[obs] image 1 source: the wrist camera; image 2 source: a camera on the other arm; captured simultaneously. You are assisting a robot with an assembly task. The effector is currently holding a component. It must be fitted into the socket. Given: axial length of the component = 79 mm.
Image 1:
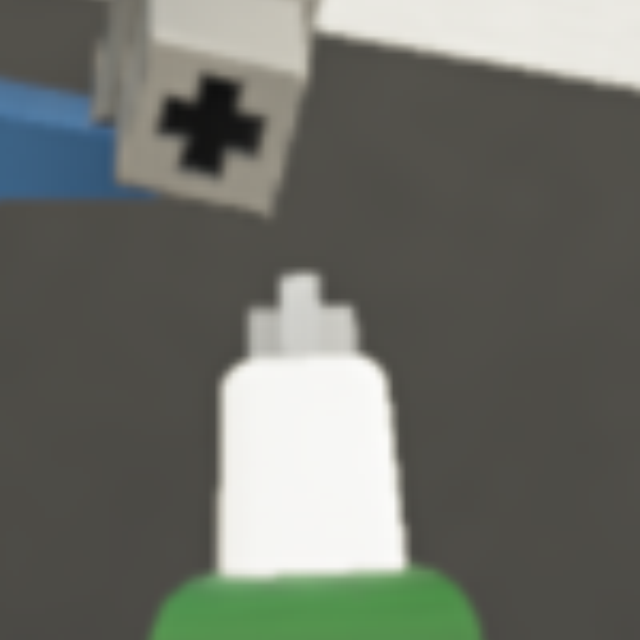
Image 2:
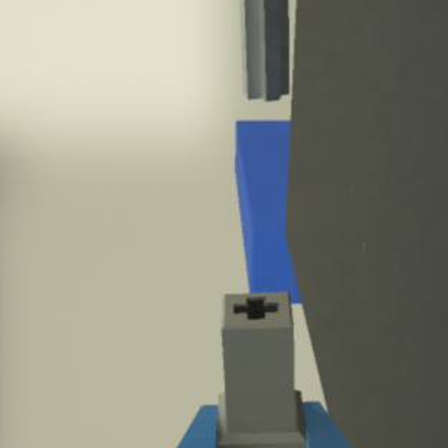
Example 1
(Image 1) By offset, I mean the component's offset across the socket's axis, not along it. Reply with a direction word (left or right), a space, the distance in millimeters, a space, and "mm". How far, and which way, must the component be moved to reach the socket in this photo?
left 4.0 mm
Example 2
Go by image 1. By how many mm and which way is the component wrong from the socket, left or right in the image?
4.0 mm right
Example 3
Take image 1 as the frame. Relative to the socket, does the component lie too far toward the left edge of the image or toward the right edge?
It lies too far toward the right edge.
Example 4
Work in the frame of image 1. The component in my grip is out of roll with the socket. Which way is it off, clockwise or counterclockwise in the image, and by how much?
Counterclockwise, by 16°.
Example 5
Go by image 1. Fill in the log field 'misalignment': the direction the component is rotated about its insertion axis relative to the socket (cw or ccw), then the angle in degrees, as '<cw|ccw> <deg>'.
ccw 16
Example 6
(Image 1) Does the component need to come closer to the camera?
Yes.
